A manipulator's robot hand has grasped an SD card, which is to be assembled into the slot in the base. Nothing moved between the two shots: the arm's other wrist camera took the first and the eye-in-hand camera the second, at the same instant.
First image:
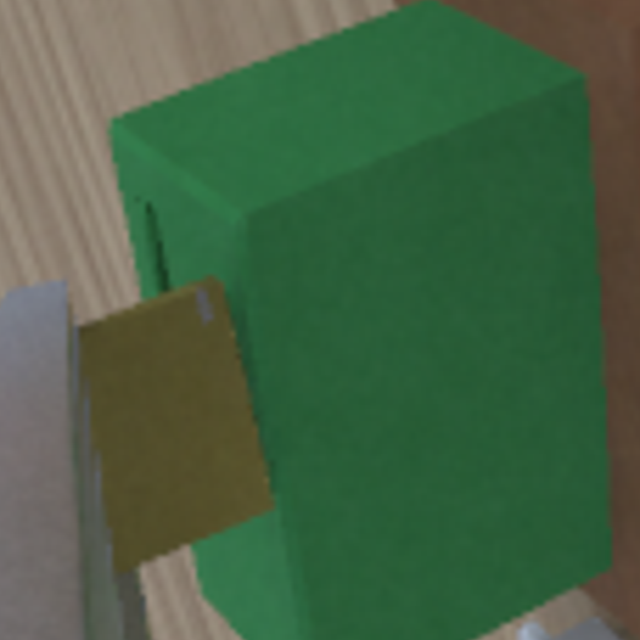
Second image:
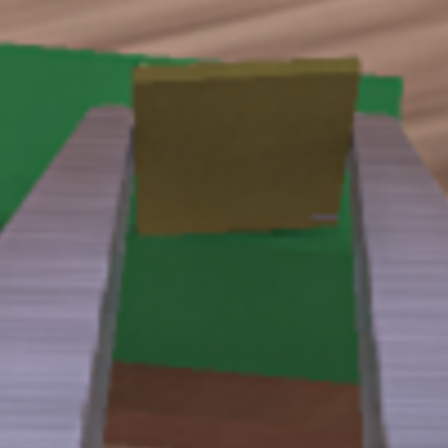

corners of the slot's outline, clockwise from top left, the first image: [140, 201], [153, 211], [193, 418], [180, 406]
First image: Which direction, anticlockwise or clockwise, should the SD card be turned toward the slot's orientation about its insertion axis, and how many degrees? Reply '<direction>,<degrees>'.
clockwise,9.9
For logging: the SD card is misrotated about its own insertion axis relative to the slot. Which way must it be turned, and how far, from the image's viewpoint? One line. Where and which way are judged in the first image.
clockwise 9.9 degrees
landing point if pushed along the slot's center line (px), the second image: [237, 229]
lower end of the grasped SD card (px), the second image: [237, 224]
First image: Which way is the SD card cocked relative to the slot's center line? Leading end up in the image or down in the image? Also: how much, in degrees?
1.9 degrees down
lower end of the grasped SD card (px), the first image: [245, 393]
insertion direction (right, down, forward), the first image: [0.88, -0.39, 0.26]
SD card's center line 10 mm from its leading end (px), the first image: [150, 432]
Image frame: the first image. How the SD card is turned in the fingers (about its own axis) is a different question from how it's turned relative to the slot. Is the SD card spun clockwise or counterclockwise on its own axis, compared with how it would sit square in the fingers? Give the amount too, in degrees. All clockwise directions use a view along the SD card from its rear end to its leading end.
5.8 degrees counterclockwise
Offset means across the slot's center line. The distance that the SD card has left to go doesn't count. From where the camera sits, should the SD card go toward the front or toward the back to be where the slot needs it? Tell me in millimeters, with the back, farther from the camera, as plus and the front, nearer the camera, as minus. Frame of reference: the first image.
+14.5 mm
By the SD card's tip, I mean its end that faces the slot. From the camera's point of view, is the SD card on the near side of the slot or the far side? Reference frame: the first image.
The near side.
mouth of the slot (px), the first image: [167, 312]
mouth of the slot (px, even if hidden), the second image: [251, 107]
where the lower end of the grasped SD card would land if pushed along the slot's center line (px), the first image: [256, 388]
